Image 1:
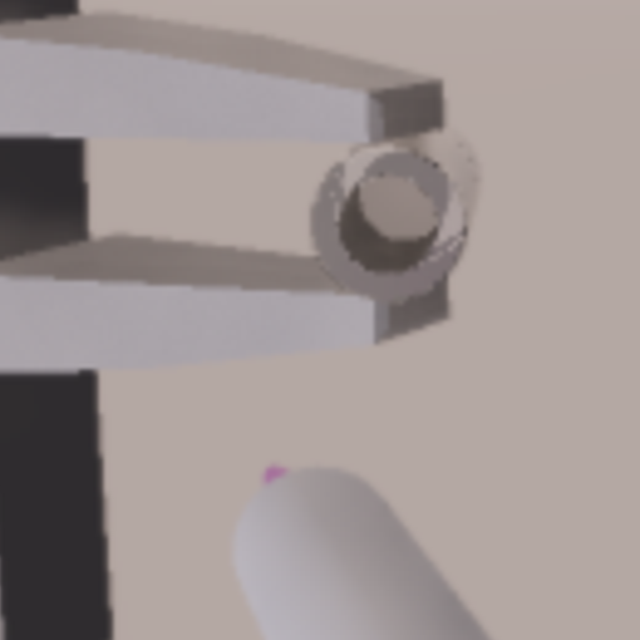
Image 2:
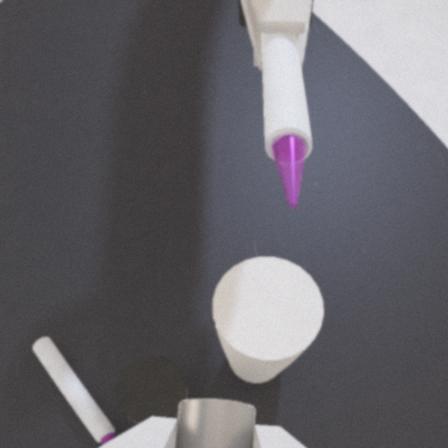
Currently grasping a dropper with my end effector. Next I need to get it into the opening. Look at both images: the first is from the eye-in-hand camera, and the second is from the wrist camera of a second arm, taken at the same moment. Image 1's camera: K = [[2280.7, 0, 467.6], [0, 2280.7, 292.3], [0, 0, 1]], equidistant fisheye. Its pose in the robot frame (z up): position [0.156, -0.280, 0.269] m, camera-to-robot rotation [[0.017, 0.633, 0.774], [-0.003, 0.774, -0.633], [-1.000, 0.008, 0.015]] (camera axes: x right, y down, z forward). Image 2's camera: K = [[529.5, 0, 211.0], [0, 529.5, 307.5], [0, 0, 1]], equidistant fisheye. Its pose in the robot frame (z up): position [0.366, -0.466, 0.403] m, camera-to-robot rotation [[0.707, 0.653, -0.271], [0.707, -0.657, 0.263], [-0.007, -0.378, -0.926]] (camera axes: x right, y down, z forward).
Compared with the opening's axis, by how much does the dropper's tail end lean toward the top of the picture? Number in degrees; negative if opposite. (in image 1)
+1
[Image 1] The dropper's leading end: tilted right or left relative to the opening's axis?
left
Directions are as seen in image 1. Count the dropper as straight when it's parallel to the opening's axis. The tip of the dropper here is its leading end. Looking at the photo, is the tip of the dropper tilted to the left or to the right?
To the left.
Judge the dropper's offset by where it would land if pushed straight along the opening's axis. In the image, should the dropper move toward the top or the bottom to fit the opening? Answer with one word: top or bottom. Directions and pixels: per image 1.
top
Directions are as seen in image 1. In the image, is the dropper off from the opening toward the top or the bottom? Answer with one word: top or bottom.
bottom
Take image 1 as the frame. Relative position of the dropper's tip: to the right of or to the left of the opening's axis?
left
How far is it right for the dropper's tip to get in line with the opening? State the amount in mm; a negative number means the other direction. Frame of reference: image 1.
+6.4
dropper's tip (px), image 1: (274, 476)
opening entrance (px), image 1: (388, 225)
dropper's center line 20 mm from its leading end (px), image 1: (306, 530)
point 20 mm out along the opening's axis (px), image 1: (372, 254)
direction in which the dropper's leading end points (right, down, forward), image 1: [-0.22, -0.15, 0.96]
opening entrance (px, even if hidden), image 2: (217, 405)
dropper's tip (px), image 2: (293, 206)
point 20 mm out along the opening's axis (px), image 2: (223, 324)
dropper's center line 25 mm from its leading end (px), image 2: (288, 147)
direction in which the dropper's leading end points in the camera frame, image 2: [-0.06, 0.81, -0.58]
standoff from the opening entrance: 50.9 mm
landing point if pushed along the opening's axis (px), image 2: (287, 405)
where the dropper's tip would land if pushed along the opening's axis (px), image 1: (332, 359)
